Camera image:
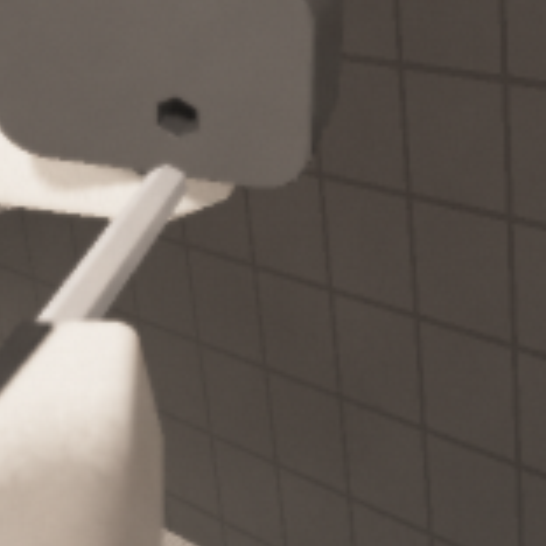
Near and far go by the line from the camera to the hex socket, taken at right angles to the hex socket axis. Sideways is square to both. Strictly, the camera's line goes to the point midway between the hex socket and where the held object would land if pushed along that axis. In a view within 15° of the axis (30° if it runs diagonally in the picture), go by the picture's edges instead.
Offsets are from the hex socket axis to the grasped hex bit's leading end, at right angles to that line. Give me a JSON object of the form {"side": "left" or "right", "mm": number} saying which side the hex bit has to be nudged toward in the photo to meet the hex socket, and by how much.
{"side": "left", "mm": 3.1}

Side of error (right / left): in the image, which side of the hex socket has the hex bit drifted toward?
Right

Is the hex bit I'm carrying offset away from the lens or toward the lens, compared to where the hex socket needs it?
It's offset away from the lens.

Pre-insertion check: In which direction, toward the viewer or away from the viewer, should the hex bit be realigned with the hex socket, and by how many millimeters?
Toward the viewer, 1.0 mm

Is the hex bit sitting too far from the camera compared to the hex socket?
Yes
